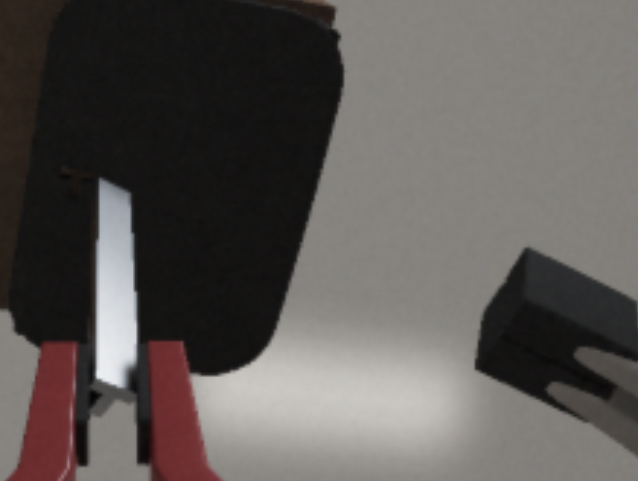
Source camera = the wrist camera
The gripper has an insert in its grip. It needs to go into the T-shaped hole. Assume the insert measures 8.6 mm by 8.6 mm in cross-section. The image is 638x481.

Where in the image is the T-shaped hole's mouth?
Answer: [75, 184]

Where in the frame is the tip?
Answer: [105, 198]

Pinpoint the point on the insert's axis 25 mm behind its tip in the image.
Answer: [105, 258]

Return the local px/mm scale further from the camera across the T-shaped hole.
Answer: 3.4

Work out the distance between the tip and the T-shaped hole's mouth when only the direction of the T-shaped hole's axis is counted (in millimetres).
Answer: 25

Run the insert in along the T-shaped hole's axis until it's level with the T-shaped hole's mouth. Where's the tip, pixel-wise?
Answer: [103, 163]

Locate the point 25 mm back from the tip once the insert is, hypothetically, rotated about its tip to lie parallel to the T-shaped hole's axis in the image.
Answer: [107, 242]

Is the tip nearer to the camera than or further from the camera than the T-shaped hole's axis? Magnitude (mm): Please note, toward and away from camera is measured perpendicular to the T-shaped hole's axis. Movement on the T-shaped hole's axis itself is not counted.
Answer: 6 mm nearer

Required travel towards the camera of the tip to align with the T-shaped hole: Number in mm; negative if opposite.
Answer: -6

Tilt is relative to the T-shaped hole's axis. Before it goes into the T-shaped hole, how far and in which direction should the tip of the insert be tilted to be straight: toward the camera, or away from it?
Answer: 9° away from the camera

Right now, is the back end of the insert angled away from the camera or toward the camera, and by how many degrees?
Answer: Away from the camera, 9 degrees
